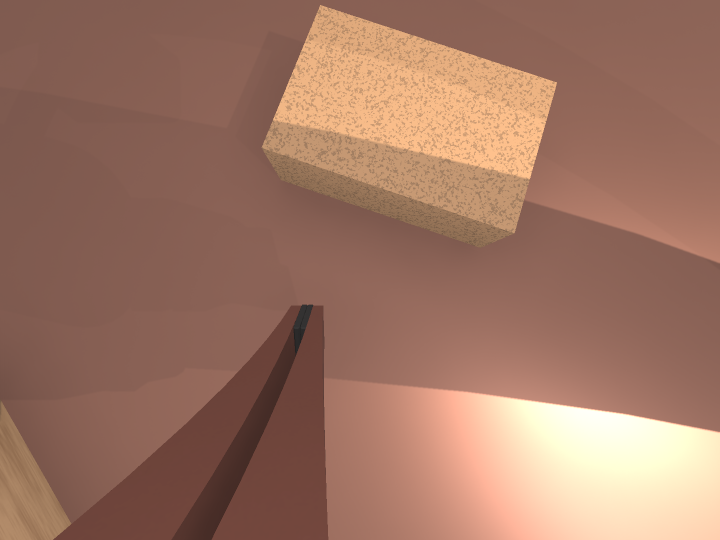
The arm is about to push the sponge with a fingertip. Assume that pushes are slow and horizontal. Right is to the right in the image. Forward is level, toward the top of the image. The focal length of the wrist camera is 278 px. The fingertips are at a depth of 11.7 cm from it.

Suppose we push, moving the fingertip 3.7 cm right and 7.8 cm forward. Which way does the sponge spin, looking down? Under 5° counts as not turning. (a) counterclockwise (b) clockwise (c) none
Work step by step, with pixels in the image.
The push goes from (308, 322) to (394, 149).
In the image, it goes mostly up.
The center of mass is at (406, 135). Projected to the push's height, it's at (408, 128).
The push's line passes through the center of mass.
Pushing up, through the center of mass, slides it with almost no turn.
Answer: c
